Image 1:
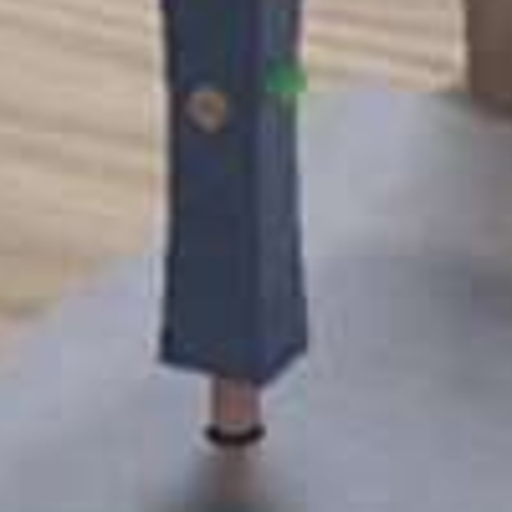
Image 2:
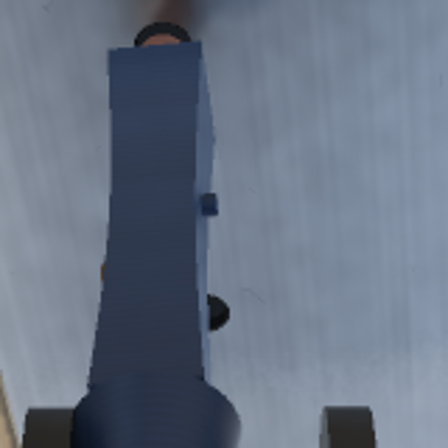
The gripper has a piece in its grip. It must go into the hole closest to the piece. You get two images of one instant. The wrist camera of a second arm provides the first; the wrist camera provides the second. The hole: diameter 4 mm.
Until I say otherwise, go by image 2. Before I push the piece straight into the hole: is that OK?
Yes. It's lined up and straight, so slide it straight in.
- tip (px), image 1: (235, 421)
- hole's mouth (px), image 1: (234, 431)
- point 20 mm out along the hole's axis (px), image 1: (234, 179)
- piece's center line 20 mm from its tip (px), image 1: (233, 167)
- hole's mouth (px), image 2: (163, 47)
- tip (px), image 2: (163, 54)
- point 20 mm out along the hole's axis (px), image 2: (159, 216)
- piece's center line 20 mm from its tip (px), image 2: (159, 223)
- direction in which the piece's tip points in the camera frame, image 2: [-0.03, -0.72, 0.70]
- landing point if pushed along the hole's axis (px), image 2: (163, 47)
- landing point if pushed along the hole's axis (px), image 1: (235, 431)
